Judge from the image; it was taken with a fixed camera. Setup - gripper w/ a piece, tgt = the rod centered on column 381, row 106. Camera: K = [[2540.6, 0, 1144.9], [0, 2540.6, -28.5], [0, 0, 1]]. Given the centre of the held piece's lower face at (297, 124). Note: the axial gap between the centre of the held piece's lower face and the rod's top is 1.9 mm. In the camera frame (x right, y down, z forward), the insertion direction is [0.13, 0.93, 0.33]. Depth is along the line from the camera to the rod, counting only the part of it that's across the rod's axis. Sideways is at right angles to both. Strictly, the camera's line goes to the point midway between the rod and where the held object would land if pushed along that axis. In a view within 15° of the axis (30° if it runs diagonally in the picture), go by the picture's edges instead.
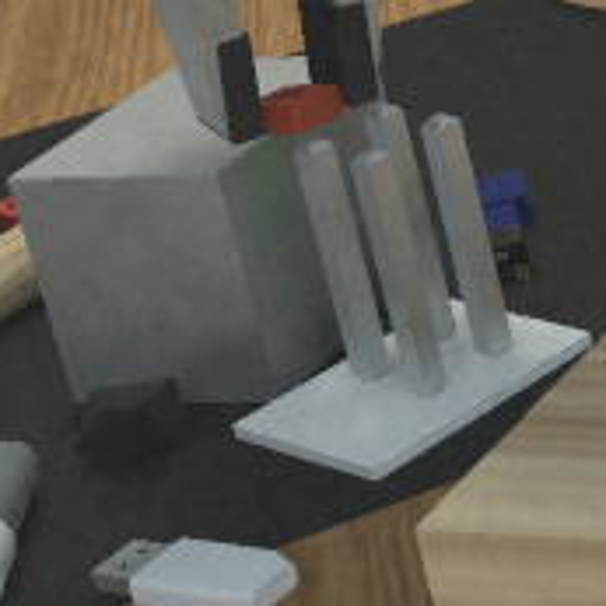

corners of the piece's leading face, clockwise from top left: (247, 135), (293, 114), (345, 113), (300, 135)
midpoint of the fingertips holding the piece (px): (288, 109)
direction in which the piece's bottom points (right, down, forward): [0.14, 0.96, 0.23]
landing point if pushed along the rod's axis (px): (299, 132)

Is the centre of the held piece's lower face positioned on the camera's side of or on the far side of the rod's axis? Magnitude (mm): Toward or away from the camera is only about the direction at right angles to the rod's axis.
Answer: Unclear from this view: somewhere between 6.0 mm to the camera's side and 4.0 mm to the far side. A closer look or another angle would help.

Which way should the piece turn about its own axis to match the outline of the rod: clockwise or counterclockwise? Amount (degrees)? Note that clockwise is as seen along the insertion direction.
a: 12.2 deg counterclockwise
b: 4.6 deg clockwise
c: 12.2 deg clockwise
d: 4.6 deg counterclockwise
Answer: c

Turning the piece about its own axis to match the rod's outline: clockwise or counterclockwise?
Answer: clockwise

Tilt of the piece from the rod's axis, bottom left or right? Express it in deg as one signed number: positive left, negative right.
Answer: +1.4

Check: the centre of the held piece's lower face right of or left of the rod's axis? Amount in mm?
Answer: left, 18.3 mm

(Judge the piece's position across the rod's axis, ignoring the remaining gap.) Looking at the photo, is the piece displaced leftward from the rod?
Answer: Yes

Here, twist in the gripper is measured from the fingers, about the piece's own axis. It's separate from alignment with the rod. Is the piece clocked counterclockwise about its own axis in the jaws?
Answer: yes

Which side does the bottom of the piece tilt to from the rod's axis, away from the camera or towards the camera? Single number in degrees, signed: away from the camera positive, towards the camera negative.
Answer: -6.0
